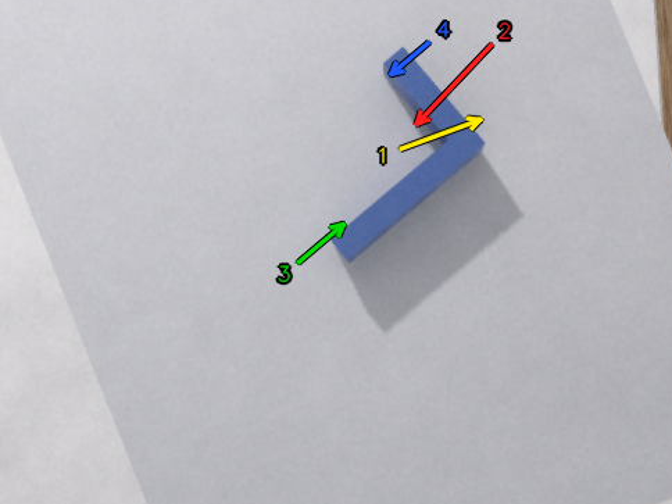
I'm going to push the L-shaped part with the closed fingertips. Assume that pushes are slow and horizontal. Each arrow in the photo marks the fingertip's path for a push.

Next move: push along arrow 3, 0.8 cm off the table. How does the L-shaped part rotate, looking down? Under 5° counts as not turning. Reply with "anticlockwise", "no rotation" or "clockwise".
no rotation
